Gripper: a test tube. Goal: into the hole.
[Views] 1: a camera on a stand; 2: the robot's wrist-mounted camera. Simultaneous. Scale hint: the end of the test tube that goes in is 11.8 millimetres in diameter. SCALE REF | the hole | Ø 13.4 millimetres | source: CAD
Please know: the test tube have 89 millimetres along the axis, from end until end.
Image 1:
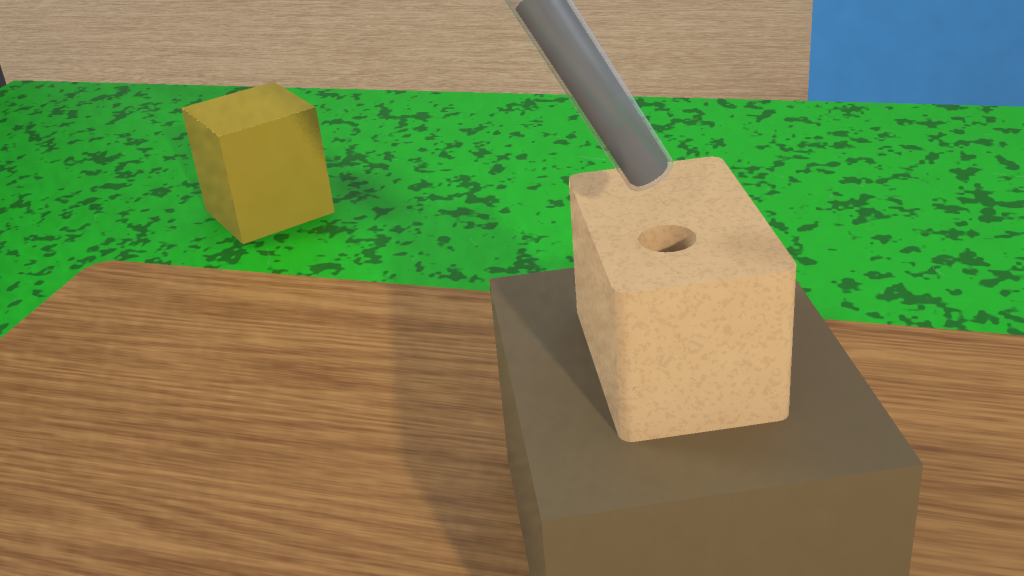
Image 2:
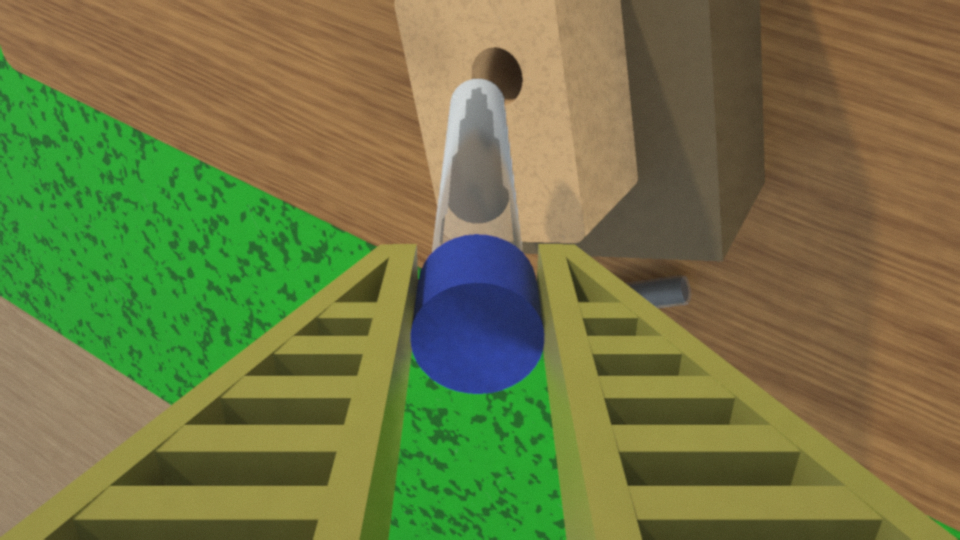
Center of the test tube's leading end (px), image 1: (652, 176)
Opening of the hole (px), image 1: (667, 238)
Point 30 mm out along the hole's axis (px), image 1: (665, 117)
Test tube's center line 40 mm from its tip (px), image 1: (558, 31)
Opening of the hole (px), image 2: (496, 77)
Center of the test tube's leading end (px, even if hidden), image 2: (477, 105)
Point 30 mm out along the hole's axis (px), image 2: (426, 109)
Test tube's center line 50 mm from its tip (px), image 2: (477, 196)
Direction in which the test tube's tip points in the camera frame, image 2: [0.00, -0.48, 0.88]
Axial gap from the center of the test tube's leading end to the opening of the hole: 15 mm
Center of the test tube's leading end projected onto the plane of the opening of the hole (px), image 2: (508, 89)
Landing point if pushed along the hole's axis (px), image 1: (653, 233)
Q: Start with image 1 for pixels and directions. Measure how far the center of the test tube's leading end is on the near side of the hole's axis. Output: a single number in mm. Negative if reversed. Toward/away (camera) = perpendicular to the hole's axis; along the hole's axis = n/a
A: -2
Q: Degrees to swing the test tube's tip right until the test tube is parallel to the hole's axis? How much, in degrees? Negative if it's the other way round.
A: -29
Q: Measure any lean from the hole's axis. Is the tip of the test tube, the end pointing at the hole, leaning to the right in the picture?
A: Yes
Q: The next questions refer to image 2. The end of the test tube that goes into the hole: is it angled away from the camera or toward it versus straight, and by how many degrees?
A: Away from the camera, 26°
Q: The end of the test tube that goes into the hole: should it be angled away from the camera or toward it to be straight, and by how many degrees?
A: Toward the camera, 26°
